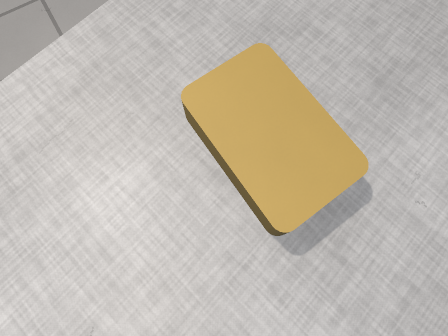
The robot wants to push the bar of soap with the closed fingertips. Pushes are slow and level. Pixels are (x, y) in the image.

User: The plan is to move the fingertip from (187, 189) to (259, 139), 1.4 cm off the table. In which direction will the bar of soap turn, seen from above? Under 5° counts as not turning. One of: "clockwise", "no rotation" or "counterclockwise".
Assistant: no rotation
